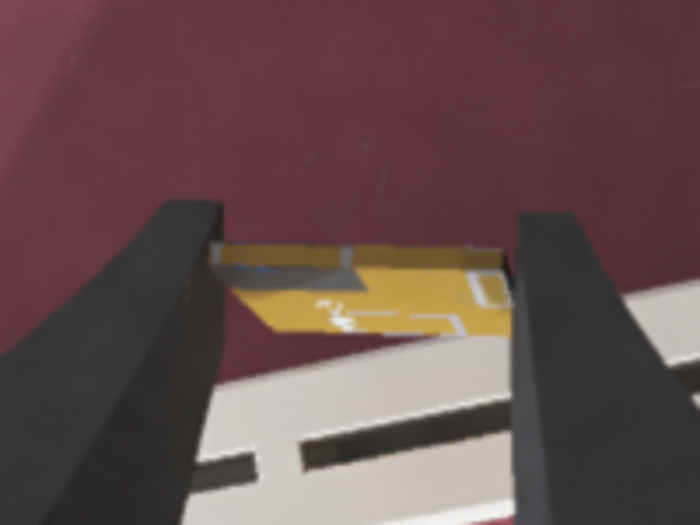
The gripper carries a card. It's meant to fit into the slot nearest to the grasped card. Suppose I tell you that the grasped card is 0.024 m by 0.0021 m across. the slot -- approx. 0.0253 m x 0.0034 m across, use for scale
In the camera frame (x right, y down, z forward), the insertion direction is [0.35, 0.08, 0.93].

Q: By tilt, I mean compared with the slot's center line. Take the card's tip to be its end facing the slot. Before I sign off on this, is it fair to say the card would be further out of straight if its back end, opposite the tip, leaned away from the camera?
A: No

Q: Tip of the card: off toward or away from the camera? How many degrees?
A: Away, 10°

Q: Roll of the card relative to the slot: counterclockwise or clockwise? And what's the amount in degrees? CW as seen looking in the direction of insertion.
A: 13° clockwise

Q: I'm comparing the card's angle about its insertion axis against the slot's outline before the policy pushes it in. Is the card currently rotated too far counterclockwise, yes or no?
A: No.

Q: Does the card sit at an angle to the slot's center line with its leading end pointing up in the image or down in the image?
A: down

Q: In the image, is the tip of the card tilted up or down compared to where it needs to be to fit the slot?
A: down

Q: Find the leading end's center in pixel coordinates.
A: [397, 323]

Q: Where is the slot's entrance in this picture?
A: [416, 432]

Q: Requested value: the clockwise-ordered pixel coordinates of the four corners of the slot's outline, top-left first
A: [297, 439], [534, 390], [540, 424], [303, 472]

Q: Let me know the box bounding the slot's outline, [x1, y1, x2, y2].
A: [297, 390, 540, 472]

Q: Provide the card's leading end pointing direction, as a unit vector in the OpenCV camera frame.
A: [0.17, 0.16, 0.97]

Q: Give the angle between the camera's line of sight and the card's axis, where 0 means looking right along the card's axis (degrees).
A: 11

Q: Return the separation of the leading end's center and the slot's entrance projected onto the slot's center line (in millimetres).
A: 9.0

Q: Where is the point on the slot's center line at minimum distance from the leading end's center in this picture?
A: [389, 429]

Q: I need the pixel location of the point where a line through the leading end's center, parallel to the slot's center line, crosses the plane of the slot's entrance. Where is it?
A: [423, 330]
